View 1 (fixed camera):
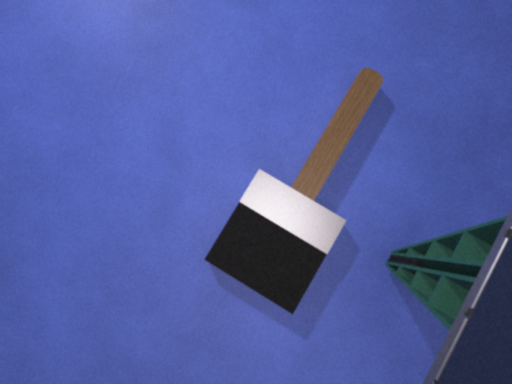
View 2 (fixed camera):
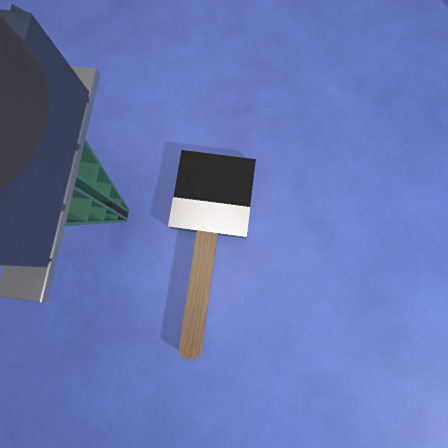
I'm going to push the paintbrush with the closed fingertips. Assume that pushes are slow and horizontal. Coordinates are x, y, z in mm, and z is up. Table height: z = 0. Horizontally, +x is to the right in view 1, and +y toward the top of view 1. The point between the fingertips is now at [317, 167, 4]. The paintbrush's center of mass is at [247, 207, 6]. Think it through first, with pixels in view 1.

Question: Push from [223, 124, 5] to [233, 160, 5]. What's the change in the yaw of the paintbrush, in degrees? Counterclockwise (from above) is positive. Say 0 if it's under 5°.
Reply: Center of mass: [296, 204]
Path: [261, 328] to [275, 272]
Looking along the push, its line passes 2 mm left of the center of mass.
That leaves almost no lever to turn it.
Answer: 0
